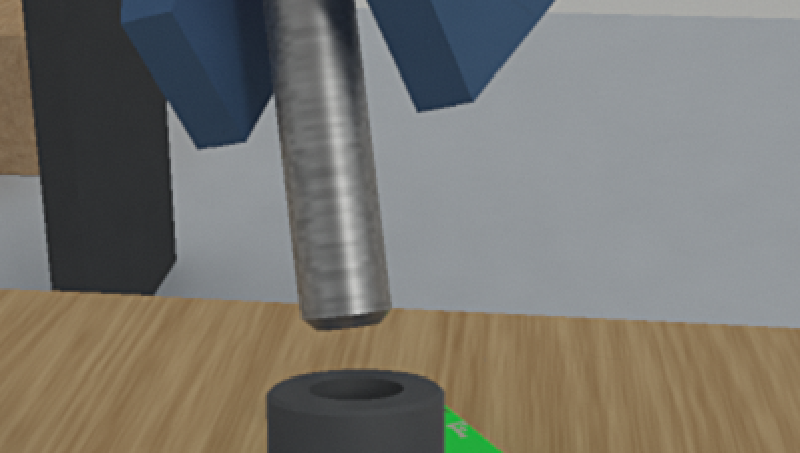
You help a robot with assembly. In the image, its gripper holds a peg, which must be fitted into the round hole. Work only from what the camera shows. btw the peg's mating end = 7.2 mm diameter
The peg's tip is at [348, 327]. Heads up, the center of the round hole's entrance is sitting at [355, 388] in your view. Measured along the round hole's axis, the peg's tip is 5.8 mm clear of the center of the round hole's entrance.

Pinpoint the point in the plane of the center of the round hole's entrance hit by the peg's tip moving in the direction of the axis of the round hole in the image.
[349, 399]
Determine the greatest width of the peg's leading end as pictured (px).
64
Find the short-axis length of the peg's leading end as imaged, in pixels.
3
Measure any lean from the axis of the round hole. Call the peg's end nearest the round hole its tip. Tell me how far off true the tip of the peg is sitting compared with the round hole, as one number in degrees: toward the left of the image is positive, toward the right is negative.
-6°
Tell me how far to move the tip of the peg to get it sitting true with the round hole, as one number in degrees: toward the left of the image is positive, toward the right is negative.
6°
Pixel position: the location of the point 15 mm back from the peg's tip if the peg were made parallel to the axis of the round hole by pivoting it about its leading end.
[345, 136]
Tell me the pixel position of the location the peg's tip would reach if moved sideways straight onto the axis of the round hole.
[354, 318]
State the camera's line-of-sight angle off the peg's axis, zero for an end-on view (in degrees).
88
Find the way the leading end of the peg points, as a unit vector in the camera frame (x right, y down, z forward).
[0.12, 0.99, -0.01]
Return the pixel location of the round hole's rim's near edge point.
[356, 399]
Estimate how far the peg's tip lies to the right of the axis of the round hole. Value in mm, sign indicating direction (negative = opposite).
-0.5
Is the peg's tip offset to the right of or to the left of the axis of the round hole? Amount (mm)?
0.5 mm left
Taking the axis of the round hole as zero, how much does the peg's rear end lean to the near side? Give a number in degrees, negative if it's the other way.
-9
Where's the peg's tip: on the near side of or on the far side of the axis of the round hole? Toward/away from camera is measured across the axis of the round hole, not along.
Near side
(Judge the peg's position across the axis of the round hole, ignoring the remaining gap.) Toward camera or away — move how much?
3.8 mm away from the camera.
